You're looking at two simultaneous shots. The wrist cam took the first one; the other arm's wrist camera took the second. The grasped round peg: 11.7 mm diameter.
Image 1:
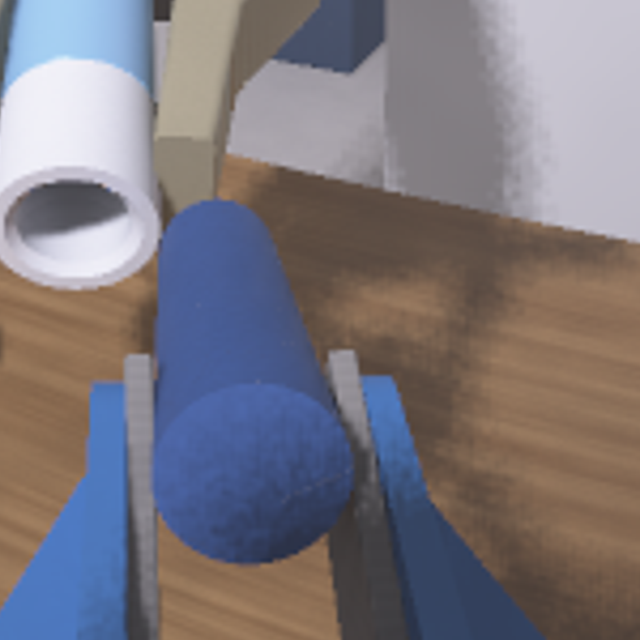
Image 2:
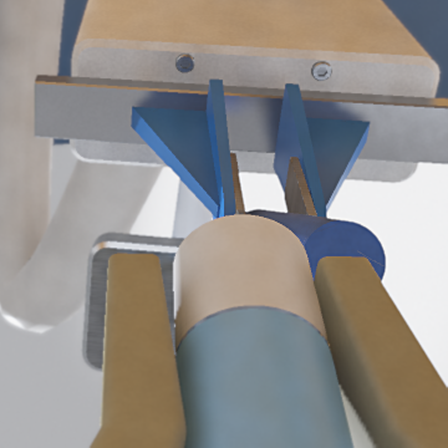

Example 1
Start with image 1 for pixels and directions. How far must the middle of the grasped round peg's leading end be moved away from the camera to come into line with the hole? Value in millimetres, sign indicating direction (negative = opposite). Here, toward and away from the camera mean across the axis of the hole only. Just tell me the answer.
0
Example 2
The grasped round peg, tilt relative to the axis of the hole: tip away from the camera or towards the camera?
Away
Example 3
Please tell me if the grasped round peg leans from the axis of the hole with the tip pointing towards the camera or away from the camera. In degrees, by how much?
33° away
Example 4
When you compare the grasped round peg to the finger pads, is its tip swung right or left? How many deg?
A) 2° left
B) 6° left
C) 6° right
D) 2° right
D
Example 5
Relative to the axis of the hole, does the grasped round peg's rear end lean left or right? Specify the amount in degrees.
1° left
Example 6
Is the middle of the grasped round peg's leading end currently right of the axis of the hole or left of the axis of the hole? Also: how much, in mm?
15 mm right
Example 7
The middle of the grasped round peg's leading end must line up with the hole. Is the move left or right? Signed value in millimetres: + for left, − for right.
15
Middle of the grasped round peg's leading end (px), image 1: (216, 255)
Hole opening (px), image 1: (73, 230)
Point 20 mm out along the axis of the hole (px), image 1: (66, 376)
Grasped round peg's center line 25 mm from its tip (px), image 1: (226, 317)
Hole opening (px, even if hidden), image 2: (240, 268)
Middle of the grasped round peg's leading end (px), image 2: (343, 261)
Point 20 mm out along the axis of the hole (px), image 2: (229, 189)
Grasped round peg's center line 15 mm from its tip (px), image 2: (315, 253)
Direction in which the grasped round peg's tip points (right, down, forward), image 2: [-0.06, -0.05, -1.00]
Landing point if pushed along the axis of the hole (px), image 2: (349, 280)
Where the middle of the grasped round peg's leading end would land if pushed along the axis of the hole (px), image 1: (214, 227)
